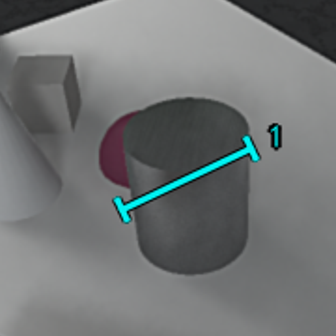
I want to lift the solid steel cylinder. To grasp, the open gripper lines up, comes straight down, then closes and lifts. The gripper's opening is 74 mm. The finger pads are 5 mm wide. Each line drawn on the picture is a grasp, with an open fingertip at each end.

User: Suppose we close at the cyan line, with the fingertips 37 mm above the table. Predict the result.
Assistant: It's held firmly, and lifts cleanly.
